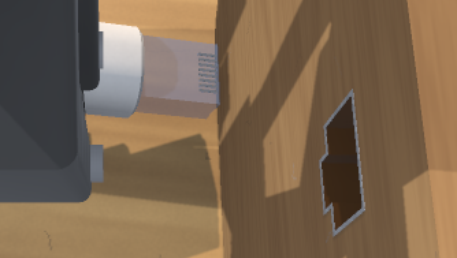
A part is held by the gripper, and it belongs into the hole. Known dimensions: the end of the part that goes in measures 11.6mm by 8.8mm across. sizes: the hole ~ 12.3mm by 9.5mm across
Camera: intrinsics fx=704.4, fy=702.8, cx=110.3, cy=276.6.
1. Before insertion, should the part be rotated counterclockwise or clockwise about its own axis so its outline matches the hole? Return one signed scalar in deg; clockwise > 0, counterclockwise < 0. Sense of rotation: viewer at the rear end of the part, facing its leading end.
-4

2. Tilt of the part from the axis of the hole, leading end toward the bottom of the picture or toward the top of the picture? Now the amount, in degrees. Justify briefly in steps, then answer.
Leading end at [212, 82]
10 mm back along its center line: [160, 76]
If it were straight, that would be at [158, 80]
The difference has a component of 3.9 px toward the top of the picture
At about 5.7 px/mm, that's 3.9 / 5.7 = 0.7 mm
Its rear end leans asin(0.7 / 10) = 4° that way, so its leading end points toward the bottom of the picture
Final answer: Down, 4 degrees

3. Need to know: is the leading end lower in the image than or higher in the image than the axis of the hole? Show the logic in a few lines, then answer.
Leading end at [212, 82], hole at [343, 164]
Gap along the axis ≈ 2.7 mm
Pushed straight in, it lands at [226, 83]
Its miss has a component of 72.6 px toward the top of the picture
Scale that way ≈ 7.09 px/mm
Offset = 72.6 / 7.09 = 10.2 mm
Final answer: Higher

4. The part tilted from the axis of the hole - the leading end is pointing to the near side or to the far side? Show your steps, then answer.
If it were straight, the part would be seen about 79° from end-on
It's seen about 69° from end-on
Its rear end leans 79 - 69 = 10° to the near side, so its leading end points to the far side
Final answer: Far side

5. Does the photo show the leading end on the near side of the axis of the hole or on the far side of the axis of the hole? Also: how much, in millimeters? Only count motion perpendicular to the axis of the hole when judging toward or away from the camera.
Far side, 59.6 mm

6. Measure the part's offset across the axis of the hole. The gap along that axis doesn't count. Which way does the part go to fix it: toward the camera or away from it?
Toward the camera, 59.6 mm.

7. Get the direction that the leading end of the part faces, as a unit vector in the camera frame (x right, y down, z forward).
[0.97, 0.04, 0.24]

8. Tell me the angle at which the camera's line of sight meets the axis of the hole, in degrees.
69 degrees

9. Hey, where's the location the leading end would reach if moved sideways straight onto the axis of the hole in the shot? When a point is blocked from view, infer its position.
[318, 164]
